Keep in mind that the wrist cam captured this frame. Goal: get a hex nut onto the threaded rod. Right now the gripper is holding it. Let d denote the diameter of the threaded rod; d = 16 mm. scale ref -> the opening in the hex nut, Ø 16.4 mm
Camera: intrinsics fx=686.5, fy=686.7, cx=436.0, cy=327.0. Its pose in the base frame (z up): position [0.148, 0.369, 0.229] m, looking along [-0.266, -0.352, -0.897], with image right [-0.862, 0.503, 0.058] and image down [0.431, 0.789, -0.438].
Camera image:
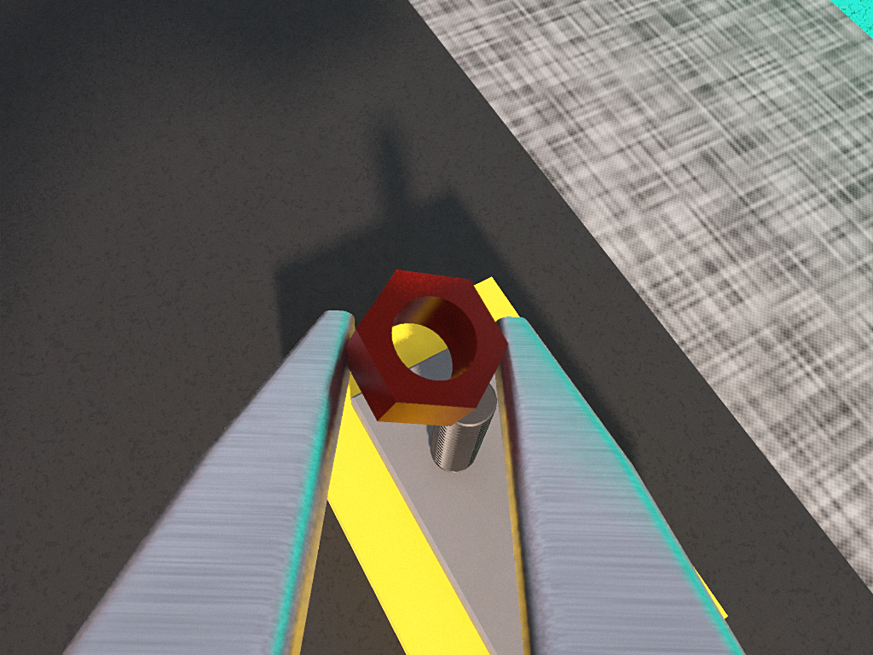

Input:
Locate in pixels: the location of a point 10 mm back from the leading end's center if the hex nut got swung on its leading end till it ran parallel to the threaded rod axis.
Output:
(415, 340)
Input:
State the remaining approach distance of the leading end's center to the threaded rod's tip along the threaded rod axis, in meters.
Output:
0.0479 m
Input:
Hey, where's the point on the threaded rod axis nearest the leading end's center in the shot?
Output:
(491, 319)
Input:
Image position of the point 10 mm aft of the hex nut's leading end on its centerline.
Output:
(429, 344)
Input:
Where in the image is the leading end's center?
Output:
(413, 361)
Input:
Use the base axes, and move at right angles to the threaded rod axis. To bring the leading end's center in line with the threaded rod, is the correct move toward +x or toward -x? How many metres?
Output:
-x, 0.0188 m
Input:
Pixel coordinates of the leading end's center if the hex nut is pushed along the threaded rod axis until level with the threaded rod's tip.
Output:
(408, 433)
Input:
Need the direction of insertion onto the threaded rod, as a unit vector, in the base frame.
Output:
[0.00, 0.00, -1.00]
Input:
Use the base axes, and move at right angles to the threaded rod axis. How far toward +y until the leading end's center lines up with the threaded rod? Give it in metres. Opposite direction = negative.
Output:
-0.0006
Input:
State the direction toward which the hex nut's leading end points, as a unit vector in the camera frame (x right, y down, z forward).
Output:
[-0.32, 0.37, 0.87]
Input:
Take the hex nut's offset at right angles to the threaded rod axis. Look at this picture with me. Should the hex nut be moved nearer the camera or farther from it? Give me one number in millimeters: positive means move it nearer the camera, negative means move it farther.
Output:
-12.7 mm
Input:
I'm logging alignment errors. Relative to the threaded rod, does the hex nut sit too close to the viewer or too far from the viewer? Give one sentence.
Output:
It sits too close to the viewer.
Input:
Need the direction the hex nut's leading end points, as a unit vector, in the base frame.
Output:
[0.20, -0.18, -0.96]
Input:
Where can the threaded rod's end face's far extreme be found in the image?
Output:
(472, 374)
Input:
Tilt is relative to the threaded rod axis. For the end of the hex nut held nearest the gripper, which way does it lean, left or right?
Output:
right
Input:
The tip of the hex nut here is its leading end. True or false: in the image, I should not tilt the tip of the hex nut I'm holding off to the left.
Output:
True
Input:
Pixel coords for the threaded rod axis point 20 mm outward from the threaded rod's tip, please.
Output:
(476, 370)
